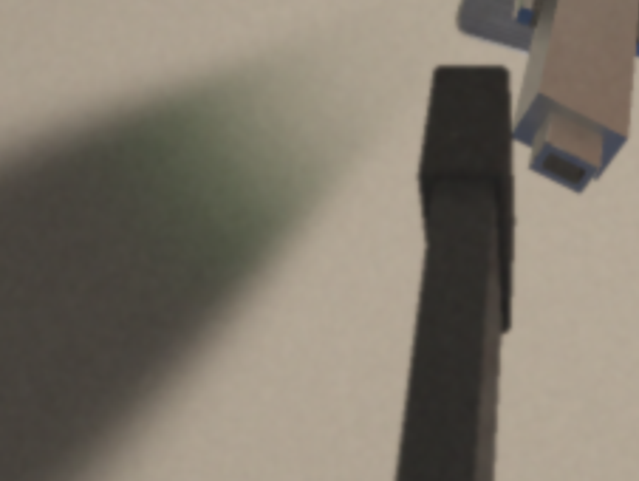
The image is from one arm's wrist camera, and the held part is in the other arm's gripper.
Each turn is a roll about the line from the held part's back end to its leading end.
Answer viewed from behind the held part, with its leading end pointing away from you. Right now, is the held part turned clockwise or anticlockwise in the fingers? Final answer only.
Anticlockwise
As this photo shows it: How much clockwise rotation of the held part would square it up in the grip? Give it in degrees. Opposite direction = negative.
-13
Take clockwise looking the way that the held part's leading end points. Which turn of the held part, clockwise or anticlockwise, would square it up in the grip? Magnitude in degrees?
13 degrees clockwise
